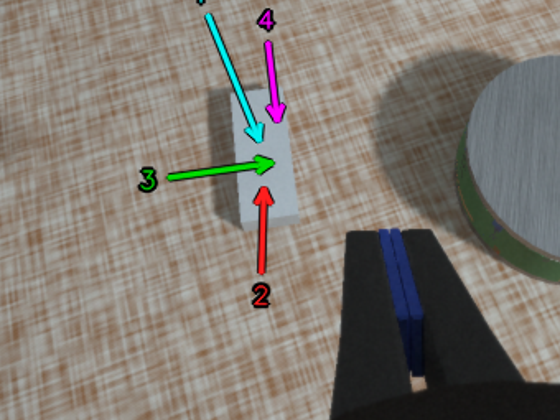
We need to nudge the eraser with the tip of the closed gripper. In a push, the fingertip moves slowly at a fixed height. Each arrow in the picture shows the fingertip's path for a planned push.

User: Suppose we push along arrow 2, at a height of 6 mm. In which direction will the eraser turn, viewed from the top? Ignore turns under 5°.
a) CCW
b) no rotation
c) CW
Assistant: b
